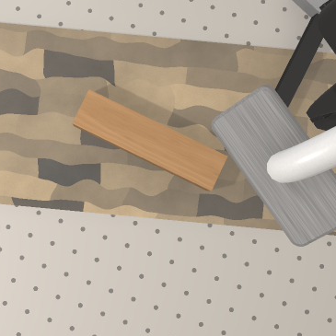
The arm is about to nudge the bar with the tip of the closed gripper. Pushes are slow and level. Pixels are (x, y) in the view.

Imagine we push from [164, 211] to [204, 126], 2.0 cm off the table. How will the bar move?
It slides, and turns counterclockwise by about 40° (seen from above).

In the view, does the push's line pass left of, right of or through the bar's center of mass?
Right of it

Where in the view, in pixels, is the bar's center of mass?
[148, 140]

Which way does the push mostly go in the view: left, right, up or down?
up
